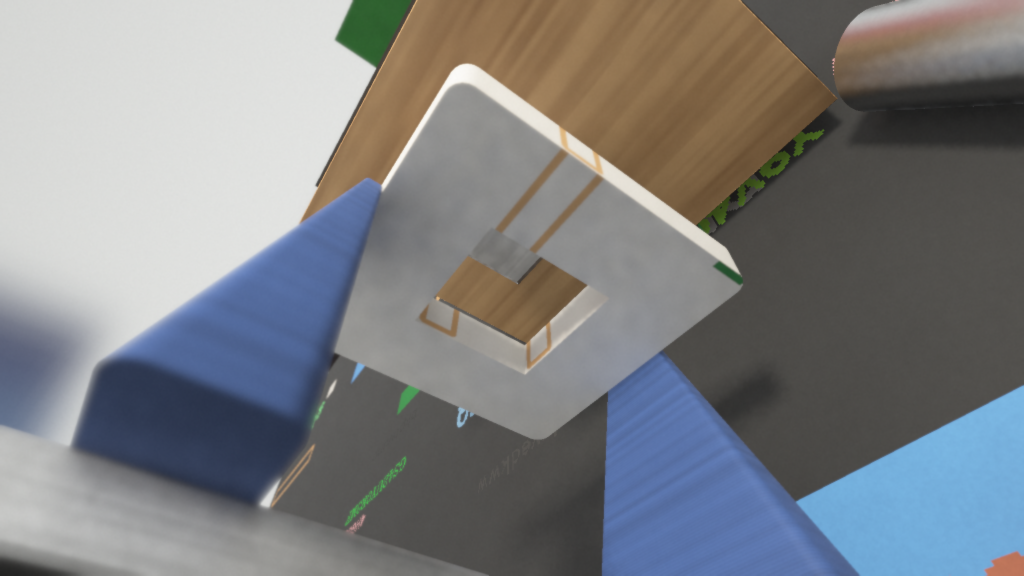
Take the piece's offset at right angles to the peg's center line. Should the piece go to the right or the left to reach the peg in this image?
The left
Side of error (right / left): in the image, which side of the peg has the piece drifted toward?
Right
